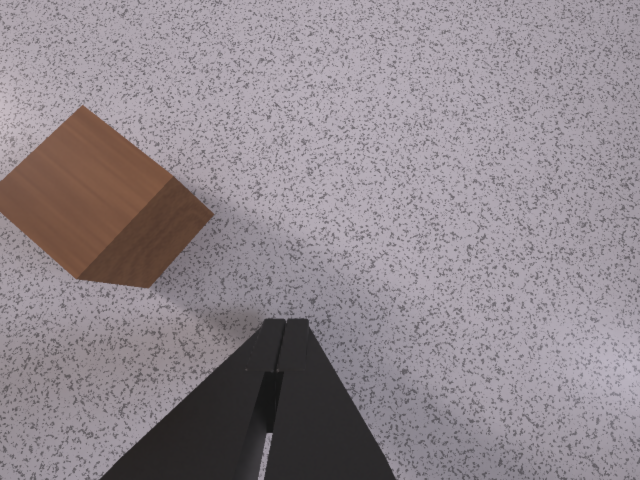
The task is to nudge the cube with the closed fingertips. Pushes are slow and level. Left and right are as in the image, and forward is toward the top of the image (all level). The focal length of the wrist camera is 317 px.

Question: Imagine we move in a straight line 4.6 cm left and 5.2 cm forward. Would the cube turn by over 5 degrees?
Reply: Yes

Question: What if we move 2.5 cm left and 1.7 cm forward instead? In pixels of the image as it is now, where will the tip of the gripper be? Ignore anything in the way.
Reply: [215, 291]
